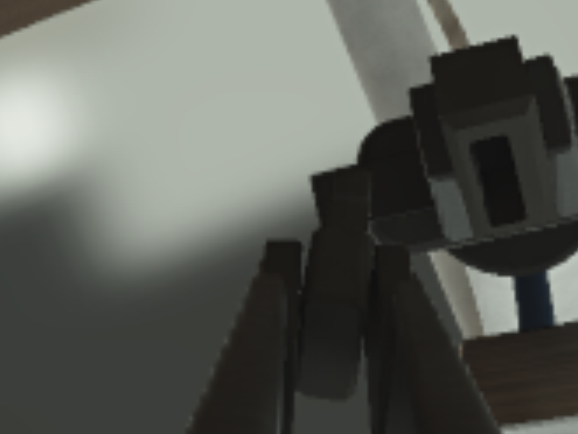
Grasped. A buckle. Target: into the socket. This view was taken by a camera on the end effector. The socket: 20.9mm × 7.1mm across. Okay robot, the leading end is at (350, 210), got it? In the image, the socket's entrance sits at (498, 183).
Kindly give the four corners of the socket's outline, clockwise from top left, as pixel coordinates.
(467, 142), (507, 133), (527, 220), (490, 228)
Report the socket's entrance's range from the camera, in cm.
15.7 cm
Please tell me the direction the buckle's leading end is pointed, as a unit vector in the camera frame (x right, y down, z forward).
[0.17, -0.68, 0.71]
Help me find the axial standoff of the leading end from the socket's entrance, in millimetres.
6.9
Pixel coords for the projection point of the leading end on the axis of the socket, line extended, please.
(504, 209)
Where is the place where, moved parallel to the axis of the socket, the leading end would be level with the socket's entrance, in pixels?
(349, 183)
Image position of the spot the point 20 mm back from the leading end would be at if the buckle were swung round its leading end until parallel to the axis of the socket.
(350, 299)
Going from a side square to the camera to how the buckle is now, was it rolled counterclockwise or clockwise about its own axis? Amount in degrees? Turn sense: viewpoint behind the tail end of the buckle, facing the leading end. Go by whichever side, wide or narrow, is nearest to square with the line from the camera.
2° counterclockwise
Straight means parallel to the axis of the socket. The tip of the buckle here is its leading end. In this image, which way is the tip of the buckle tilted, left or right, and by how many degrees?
Right, 6 degrees
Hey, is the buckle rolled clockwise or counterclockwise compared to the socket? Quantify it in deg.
21° clockwise
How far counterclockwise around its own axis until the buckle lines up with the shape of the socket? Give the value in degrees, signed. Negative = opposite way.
21
